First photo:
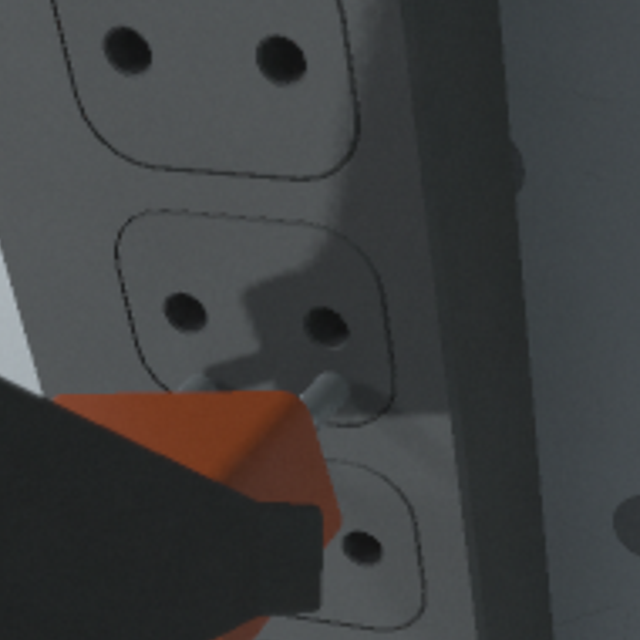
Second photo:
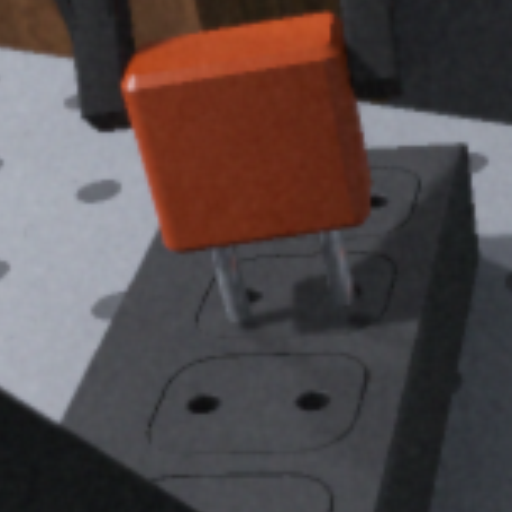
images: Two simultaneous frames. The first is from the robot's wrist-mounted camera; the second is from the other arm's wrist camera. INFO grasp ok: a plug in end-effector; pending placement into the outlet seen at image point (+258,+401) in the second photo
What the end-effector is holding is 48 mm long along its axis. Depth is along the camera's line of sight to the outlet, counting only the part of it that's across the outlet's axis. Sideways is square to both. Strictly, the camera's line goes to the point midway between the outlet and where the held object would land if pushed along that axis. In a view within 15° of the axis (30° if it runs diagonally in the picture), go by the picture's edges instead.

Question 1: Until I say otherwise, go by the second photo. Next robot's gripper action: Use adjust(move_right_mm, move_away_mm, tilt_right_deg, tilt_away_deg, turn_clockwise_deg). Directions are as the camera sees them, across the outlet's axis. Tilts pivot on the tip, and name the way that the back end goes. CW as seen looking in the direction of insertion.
adjust(-9.0, -24.0, 1, -4, 9)
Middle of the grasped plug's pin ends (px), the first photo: x=268, y=386
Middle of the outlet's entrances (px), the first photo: x=297, y=539
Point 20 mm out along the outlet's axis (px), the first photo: x=233, y=634
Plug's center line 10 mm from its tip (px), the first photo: x=230, y=426
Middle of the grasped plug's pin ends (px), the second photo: x=292, y=310
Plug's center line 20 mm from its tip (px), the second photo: x=268, y=206
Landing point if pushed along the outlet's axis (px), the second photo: x=293, y=318
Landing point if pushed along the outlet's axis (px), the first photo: x=273, y=379
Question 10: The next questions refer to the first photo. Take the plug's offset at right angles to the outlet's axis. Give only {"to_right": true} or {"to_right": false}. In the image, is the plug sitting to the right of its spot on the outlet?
{"to_right": false}
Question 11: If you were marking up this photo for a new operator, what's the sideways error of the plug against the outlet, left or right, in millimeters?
Left, 14.6 mm
